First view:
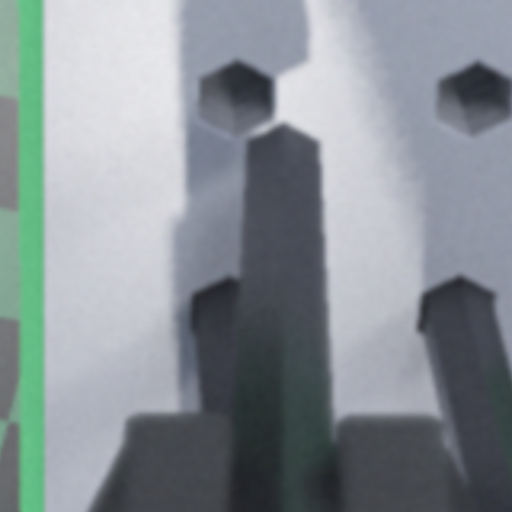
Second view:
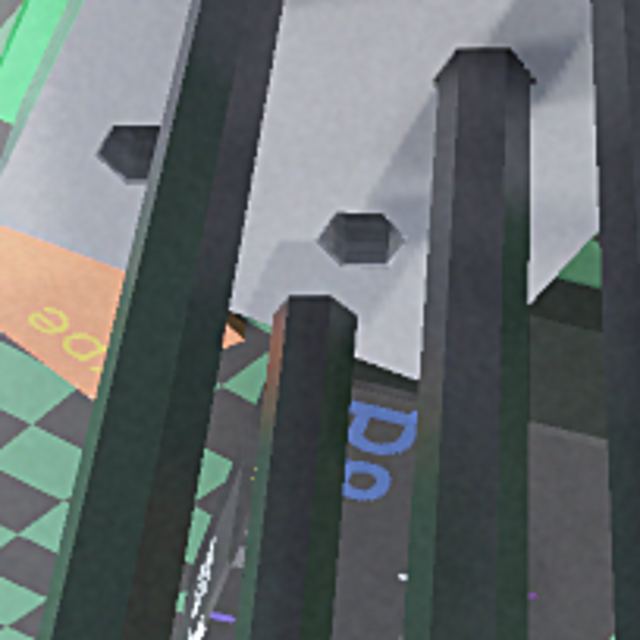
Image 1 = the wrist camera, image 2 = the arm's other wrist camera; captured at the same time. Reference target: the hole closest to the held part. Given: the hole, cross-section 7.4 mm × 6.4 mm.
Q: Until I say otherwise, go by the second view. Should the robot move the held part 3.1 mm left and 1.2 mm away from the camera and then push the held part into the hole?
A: Not yet. That move goes the wrong way. Swing the held part's back end 9 deg toward the camera, pivoting on its tip. Roll it 2 deg clockwise, as seen from its back end. Move the held part 3.1 mm right and 1.2 mm away from the camera. Then push it straight in.
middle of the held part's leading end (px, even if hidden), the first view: (283, 158)
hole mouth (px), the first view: (236, 100)
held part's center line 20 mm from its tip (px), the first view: (283, 278)
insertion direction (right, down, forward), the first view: [-0.06, -0.35, 0.93]
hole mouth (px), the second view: (362, 240)
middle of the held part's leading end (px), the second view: (315, 310)
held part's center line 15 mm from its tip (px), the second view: (297, 489)
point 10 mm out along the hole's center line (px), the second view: (352, 335)
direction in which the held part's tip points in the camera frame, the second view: [0.11, -0.78, 0.61]
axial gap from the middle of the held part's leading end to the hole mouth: 8.9 mm
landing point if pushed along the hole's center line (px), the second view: (326, 226)
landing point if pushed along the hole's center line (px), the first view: (276, 101)
